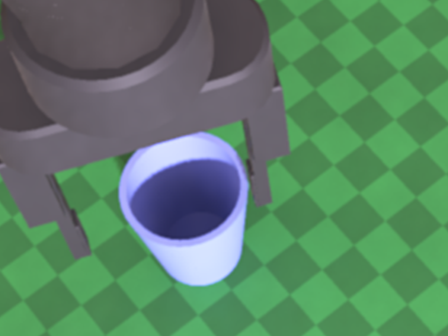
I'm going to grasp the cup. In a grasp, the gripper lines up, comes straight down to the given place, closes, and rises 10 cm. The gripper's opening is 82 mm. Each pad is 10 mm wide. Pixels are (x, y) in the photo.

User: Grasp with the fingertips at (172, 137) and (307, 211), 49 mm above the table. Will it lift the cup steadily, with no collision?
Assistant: No.
